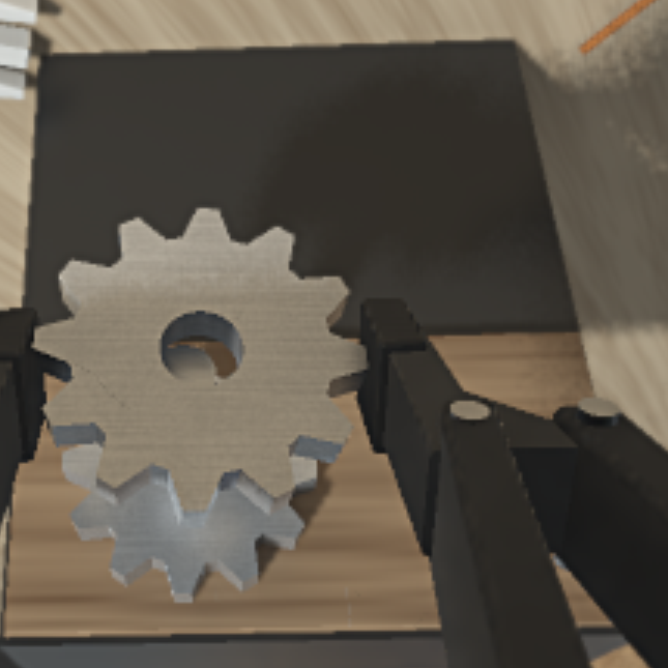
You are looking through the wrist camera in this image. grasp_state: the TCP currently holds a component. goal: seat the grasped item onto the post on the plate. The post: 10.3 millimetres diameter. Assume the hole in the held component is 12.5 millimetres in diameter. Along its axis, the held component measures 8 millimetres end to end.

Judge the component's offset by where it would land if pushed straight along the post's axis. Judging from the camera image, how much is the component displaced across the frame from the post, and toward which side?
2 mm toward the right

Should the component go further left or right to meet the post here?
left

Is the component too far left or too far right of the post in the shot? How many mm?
Right, 2 mm

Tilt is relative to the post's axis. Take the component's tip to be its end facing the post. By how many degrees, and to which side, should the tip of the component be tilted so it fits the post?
3.6° to the right
